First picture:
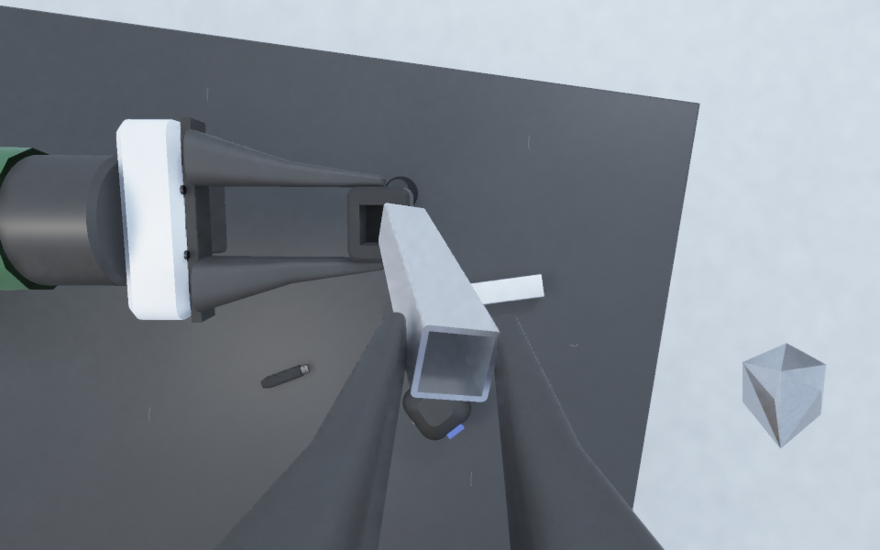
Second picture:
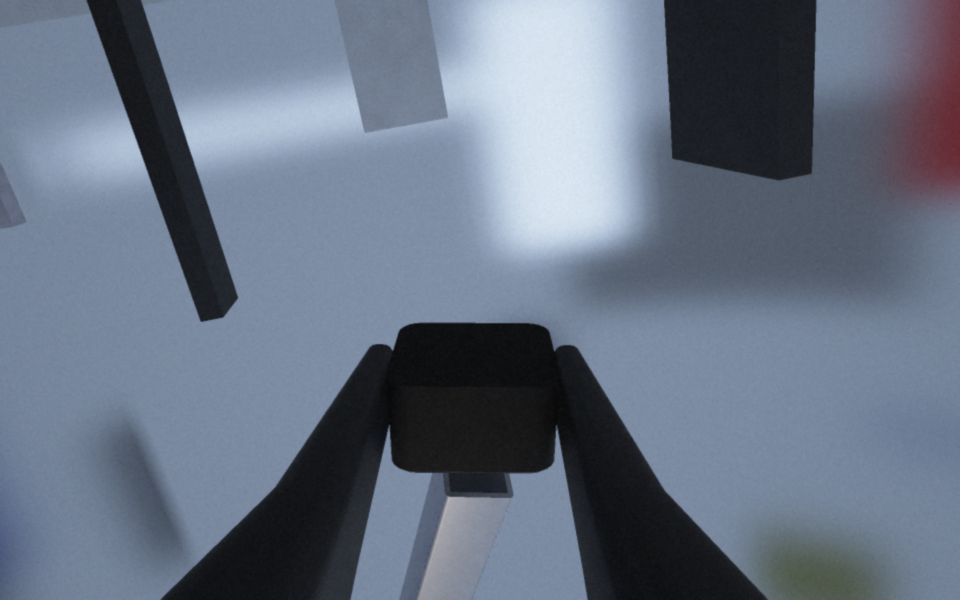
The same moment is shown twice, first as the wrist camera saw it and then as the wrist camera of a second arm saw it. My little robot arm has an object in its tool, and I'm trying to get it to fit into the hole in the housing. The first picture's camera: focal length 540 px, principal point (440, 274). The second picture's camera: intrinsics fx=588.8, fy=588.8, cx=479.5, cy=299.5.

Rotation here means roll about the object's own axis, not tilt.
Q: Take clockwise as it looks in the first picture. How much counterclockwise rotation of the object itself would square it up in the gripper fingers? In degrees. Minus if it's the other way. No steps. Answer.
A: 10.6
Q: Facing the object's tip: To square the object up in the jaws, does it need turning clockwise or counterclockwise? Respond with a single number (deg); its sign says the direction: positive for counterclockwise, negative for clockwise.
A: -10.6
